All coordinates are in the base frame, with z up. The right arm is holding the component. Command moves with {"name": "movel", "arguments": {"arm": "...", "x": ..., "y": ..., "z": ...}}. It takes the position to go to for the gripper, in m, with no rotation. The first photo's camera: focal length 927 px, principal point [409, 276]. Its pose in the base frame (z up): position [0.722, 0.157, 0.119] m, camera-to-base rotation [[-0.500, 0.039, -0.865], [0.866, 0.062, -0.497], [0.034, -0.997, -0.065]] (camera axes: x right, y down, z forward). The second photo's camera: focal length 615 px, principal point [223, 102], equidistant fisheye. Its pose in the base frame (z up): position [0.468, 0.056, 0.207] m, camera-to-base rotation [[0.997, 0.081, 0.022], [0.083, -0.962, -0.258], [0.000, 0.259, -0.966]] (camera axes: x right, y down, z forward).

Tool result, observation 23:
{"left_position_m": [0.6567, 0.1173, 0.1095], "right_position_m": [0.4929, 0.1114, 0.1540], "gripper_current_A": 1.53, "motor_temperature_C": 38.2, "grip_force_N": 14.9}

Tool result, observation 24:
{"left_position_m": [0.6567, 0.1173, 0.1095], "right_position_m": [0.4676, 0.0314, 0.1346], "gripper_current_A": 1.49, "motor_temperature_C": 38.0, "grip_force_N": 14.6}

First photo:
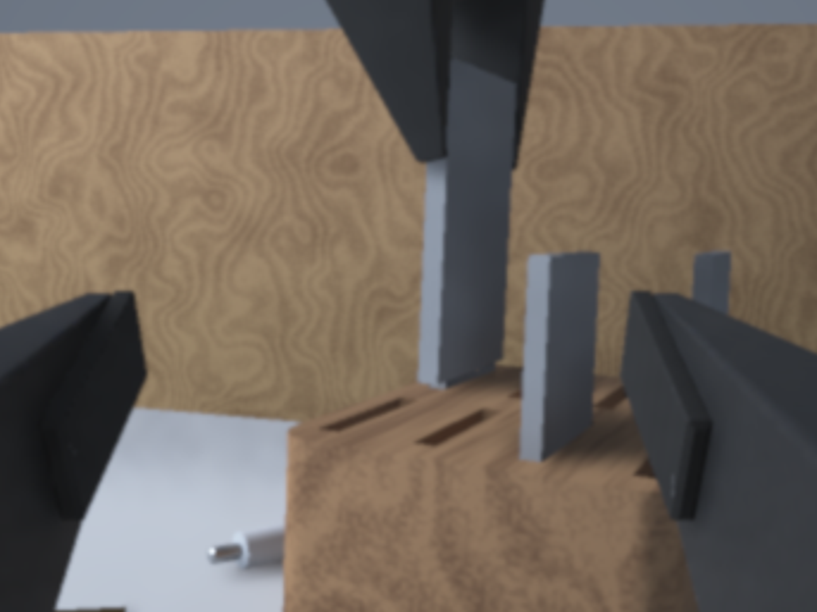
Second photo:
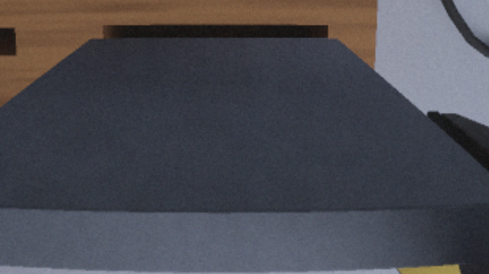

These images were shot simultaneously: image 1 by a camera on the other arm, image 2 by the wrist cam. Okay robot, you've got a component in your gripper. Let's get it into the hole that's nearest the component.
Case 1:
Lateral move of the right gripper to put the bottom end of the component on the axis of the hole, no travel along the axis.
{"name": "movel", "arguments": {"arm": "right", "x": 0.4677, "y": 0.0312, "z": 0.1346}}
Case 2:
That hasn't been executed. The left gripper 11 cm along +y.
{"name": "movel", "arguments": {"arm": "left", "x": 0.6567, "y": 0.2273, "z": 0.1095}}
